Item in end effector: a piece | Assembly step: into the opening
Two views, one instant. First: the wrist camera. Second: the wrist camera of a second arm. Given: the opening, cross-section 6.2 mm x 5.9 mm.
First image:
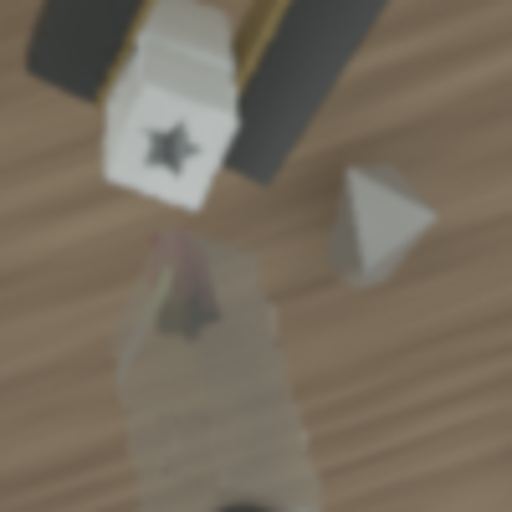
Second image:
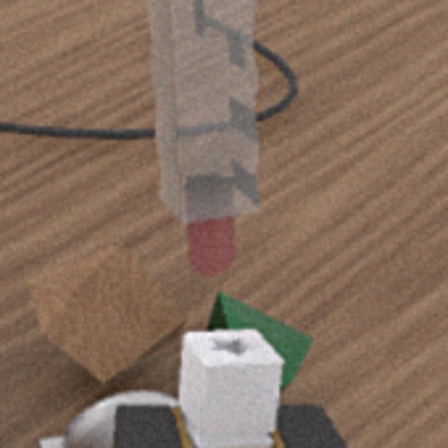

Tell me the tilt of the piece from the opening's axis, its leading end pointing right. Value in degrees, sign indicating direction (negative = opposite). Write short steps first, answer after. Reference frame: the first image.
Leading end at (170, 244)
30 mm back along its center line: (216, 450)
If it were straight, that would be at (175, 435)
The difference has a component of 40.2 px right
At about 12.13 px/mm, that's 40.2 / 12.13 = 3.3 mm
Its tail end leans asin(3.3 / 30) = 6° that way, so its leading end points left
=> -6
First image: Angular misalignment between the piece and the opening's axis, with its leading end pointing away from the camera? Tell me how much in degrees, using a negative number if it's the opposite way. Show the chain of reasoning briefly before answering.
If it were straight, the piece would be seen about 30° from end-on
It's seen about 34° from end-on
Its tail end leans 34 - 30 = 4° away from the camera, so its leading end points towards the camera
=> -4
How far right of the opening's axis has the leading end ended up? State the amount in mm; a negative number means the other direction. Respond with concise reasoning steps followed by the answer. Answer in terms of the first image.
Leading end at (170, 244), opening at (170, 150)
Gap along the axis ≈ 8.0 mm
Pushed straight in, it lands at (169, 200)
Its miss has a component of 2.3 px left
Scale that way ≈ 10.45 px/mm
Offset = 2.3 / 10.45 = 0.2 mm
=> -0.2
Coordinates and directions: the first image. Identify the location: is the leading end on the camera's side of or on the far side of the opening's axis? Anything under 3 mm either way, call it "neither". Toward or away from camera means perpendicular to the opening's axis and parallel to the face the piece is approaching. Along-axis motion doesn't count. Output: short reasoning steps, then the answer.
The first image: leading end at (170, 244), opening at (170, 150)
The second image: leading end at (211, 271), opening at (232, 345)
Let g be the gap along the axis, d the offset away from the first image's camera, and s the offset to the right in the first image
s ≈ -0.2 mm
In the first image it looks 8.3 mm out along the axis: 0.47 g + 0.89 d = 8.3
In the second image it looks 8.9 mm out along the axis: 0.93 g + 0.27 d - 0.26 s = 8.9
Solving: g = 8.0 mm, d = 5.1 mm
=> Far side
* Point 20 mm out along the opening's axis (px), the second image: (247, 185)
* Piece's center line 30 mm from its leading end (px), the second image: (199, 19)
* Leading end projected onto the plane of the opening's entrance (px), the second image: (206, 331)
